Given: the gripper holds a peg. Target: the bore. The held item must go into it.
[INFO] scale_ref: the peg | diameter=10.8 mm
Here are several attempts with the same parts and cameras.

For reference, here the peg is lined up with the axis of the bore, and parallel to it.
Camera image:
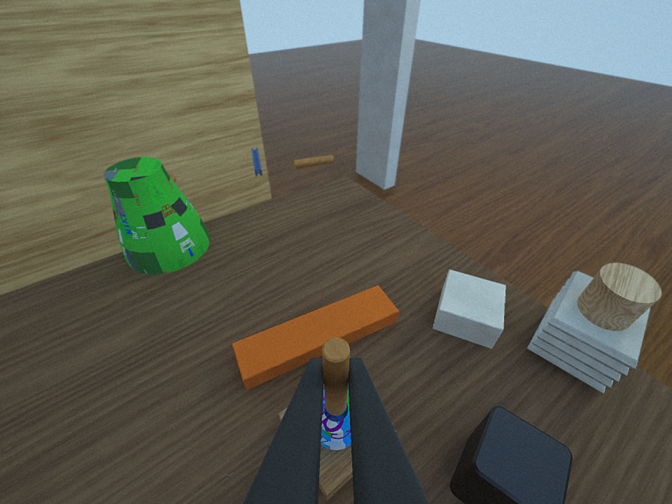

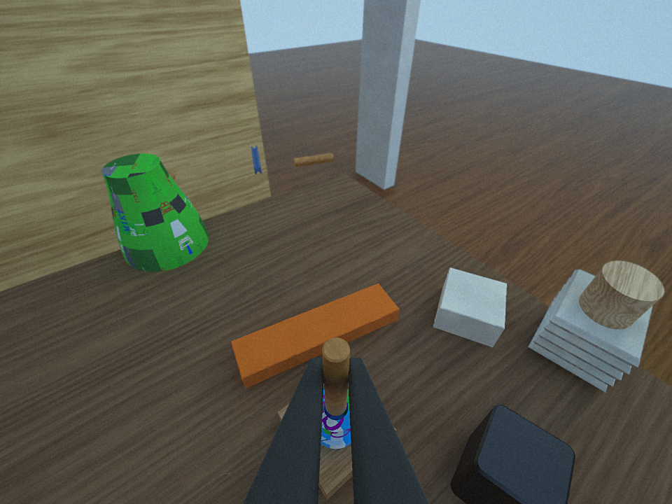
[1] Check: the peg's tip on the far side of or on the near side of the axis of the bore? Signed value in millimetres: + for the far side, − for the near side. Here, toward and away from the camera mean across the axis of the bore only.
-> 0
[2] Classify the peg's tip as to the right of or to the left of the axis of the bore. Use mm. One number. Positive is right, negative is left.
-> 0
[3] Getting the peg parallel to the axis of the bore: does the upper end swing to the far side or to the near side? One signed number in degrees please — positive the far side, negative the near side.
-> 0
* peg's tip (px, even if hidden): [335, 404]
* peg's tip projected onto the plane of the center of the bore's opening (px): [335, 406]
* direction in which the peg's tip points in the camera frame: [0.00, 0.74, 0.67]

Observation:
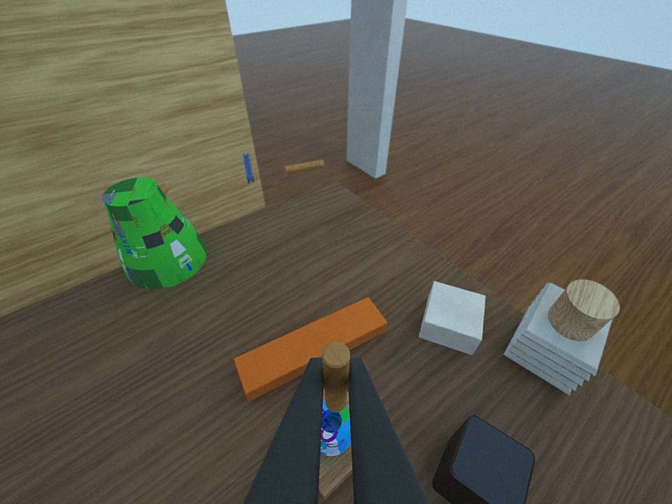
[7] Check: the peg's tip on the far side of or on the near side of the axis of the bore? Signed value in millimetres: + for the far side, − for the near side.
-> 0
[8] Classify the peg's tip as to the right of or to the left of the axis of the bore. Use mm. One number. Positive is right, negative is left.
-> 3
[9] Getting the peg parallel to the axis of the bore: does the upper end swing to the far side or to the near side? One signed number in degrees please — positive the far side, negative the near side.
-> 1
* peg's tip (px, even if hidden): [335, 401]
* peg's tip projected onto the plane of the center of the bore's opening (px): [335, 420]
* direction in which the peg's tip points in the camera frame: [0.00, 0.69, 0.72]

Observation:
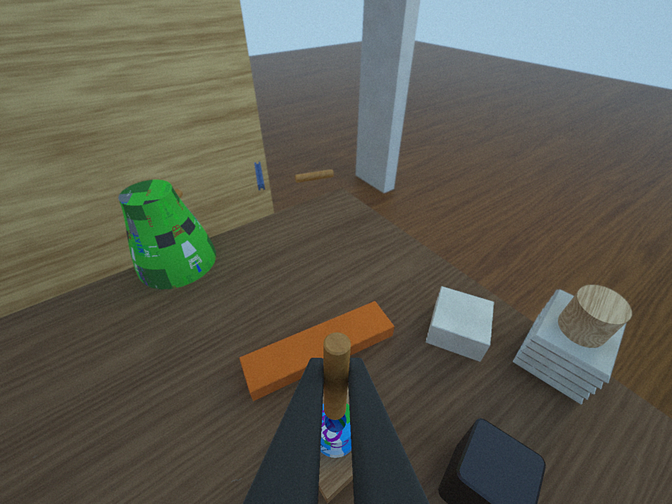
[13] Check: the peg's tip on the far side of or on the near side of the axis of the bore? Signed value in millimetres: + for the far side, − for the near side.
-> -5
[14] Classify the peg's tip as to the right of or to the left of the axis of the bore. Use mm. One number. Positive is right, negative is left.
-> 0
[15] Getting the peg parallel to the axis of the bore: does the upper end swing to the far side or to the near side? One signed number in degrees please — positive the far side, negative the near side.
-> -5
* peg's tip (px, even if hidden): [334, 409]
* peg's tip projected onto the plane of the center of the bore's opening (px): [334, 429]
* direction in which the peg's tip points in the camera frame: [-0.02, 0.80, 0.60]

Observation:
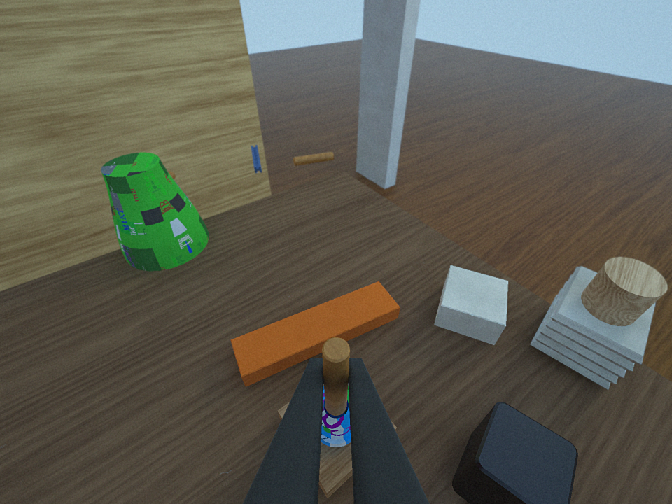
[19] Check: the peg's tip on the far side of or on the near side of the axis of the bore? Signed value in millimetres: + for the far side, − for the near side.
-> 0
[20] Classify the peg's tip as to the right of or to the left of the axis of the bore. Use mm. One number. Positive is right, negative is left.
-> 0
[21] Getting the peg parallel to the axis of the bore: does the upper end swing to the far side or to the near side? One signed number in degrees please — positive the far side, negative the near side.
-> 0
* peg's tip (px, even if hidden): [335, 404]
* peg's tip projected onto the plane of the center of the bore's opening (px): [335, 405]
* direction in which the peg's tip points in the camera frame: [0.00, 0.74, 0.67]

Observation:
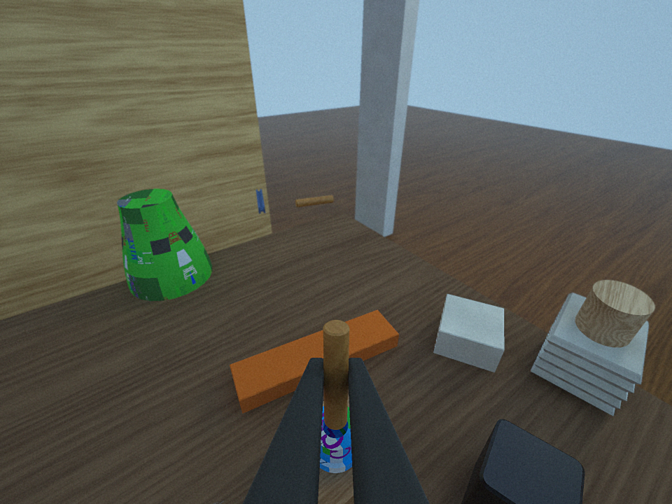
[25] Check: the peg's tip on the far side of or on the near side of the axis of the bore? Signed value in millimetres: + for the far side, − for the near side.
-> -2
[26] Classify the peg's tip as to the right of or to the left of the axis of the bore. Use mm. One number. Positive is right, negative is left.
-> 0
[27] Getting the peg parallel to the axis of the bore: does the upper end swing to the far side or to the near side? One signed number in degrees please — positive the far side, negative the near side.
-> -11
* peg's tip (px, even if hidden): [335, 420]
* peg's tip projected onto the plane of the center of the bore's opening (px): [335, 429]
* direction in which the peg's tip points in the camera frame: [-0.01, 0.93, 0.37]

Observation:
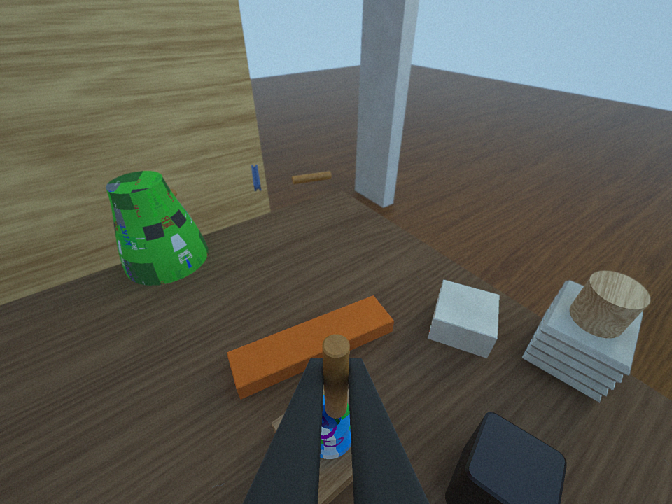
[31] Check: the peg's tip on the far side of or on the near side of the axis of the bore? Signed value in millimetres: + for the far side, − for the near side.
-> 1
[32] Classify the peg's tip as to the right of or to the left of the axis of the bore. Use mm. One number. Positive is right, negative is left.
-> 4
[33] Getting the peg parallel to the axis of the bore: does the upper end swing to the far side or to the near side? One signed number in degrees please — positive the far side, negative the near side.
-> 0
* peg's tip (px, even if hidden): [336, 407]
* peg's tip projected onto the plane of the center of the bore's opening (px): [336, 414]
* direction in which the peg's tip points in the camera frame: [0.00, 0.78, 0.63]

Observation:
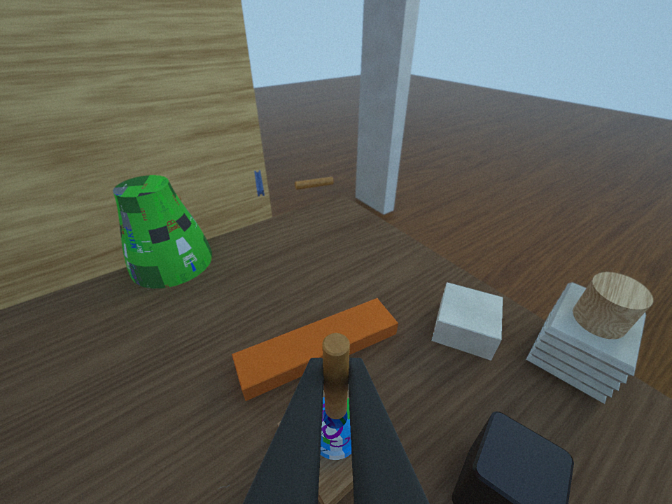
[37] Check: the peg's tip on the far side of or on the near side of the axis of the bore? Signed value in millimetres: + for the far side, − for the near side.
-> 0
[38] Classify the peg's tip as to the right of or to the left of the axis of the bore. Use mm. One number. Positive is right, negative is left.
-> 0
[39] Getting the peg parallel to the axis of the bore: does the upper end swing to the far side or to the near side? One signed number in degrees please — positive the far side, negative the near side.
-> 0
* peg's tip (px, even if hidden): [335, 408]
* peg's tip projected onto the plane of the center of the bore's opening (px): [335, 415]
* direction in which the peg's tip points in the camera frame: [0.00, 0.79, 0.61]
